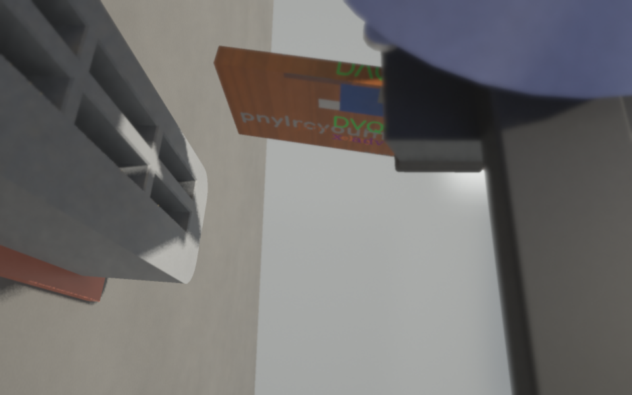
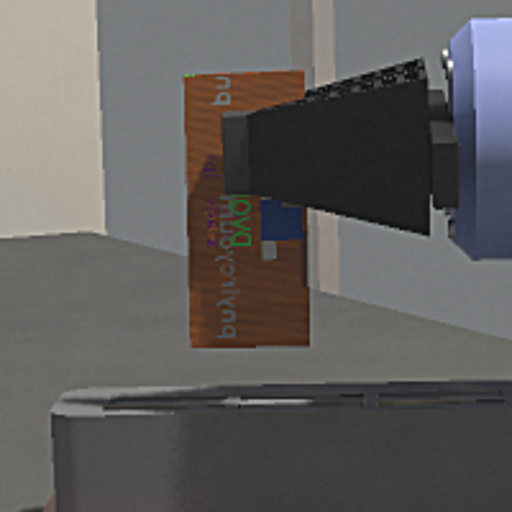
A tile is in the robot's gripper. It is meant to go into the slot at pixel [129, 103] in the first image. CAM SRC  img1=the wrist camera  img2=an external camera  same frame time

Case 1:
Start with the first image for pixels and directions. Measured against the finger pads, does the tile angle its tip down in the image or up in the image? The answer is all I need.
up
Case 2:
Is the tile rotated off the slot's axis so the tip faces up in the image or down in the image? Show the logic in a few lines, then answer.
Tip at [229, 94]
30 mm back along its center line: [351, 111]
If it were straight, that would be at [352, 101]
The difference has a component of 10.3 px down in the image
At about 4.25 px/mm, that's 10.3 / 4.25 = 2.4 mm
Its tail end leans asin(2.4 / 30) = 5° that way, so its tip points up in the image
Answer: up
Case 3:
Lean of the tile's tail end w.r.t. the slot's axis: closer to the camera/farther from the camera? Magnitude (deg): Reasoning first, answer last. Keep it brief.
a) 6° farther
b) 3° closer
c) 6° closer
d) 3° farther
If it were straight, the tile would be seen about 76° from end-on
It's seen about 73° from end-on
Its tail end leans 76 - 73 = 3° closer to the camera, so its tip points farther from the camera
Answer: b
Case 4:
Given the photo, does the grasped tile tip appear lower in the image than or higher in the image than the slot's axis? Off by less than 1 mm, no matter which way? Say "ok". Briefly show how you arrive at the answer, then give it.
Tip at [229, 94], slot at [129, 103]
Gap along the axis ≈ 17.5 mm
Pushed straight in, it lands at [159, 91]
Its miss has a component of 13.7 px up in the image
Scale that way ≈ 4.44 px/mm
Offset = 13.7 / 4.44 = 3.1 mm
Answer: higher
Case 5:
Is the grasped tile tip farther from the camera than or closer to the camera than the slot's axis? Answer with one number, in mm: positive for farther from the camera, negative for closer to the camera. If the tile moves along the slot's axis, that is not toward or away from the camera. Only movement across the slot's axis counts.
16.3
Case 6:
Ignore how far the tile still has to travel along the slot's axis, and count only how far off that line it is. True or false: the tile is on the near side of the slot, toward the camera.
False
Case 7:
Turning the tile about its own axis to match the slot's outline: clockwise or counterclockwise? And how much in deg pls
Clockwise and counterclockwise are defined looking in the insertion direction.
counterclockwise, 2°
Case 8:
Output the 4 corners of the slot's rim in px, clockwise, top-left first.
[98, 41], [158, 126], [153, 149], [90, 71]
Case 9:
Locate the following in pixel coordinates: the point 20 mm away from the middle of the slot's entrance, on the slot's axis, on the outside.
[222, 108]
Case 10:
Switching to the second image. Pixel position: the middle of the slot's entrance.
[300, 404]
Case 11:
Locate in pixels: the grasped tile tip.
[250, 347]
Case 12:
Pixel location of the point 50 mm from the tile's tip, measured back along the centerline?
[245, 153]
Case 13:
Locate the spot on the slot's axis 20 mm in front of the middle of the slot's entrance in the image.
[299, 329]
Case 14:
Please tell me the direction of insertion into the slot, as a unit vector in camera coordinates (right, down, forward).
[0.05, 0.98, 0.17]
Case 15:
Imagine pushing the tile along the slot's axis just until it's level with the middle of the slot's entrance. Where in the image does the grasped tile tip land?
[252, 413]
